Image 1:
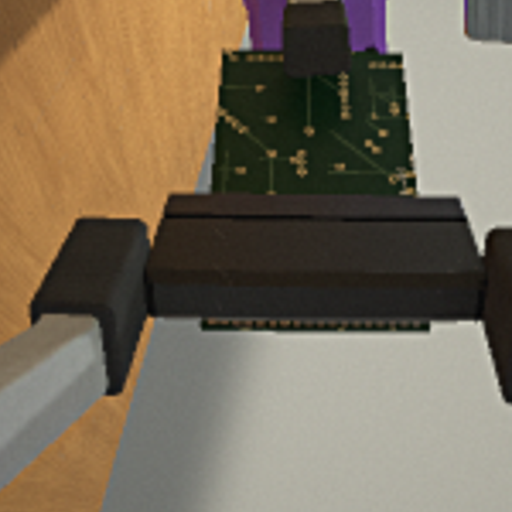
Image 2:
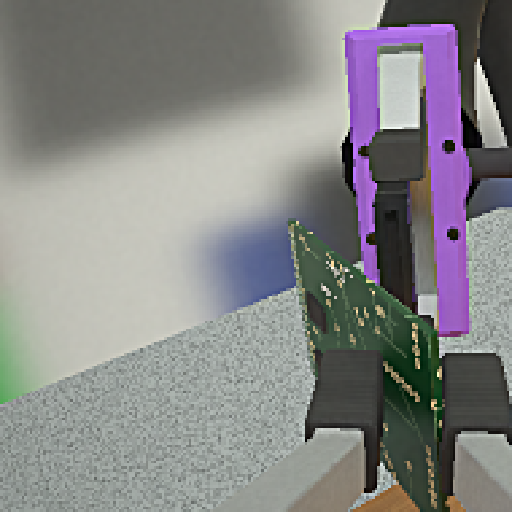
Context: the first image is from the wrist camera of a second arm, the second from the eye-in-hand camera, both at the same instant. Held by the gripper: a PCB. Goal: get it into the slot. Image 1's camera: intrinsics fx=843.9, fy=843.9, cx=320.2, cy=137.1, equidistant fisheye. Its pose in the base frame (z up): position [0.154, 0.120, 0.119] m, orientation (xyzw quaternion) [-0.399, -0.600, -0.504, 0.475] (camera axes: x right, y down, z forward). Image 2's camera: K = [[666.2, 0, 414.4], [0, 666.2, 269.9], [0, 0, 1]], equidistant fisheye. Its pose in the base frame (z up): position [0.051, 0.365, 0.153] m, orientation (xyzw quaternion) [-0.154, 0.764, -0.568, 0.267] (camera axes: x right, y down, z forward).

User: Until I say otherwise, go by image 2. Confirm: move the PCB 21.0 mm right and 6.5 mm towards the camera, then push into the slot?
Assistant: Not yet. Swing the PCB's rear end 26 degrees left and 9 degrees away from the camera, pivoting on its tip. Then make that move, and slide it straight in.

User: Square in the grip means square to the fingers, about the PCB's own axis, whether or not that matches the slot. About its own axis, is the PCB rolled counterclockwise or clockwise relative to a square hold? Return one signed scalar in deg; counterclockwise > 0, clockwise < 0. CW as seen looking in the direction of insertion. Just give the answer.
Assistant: 7
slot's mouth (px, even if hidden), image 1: (314, 217)
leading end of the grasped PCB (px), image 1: (316, 330)
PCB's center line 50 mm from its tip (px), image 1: (313, 108)
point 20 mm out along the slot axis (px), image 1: (313, 164)
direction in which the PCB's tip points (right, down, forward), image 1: [0.02, 0.76, -0.65]
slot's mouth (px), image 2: (396, 294)
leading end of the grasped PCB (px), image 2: (302, 298)
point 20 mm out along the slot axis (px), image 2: (393, 333)
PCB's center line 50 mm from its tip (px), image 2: (395, 398)
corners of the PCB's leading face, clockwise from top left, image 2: (287, 220), (293, 219), (316, 369), (310, 370)
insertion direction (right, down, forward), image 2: [0.01, -0.36, 0.93]
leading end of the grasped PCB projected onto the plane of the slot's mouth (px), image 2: (303, 296)
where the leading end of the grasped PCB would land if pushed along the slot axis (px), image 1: (316, 334)

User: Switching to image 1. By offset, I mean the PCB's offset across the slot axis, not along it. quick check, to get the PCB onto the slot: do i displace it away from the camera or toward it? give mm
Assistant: toward the camera, 22.0 mm

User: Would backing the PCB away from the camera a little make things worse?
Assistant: Yes
